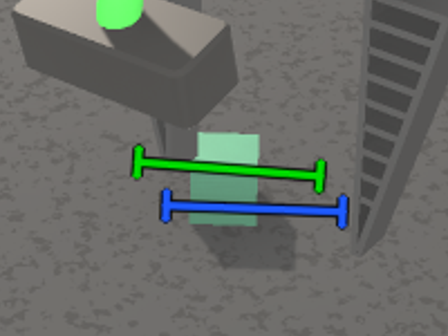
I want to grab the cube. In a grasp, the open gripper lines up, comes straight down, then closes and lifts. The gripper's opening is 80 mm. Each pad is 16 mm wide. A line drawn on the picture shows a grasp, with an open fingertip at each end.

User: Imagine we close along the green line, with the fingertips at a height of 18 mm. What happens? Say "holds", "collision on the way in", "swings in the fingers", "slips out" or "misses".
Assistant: holds
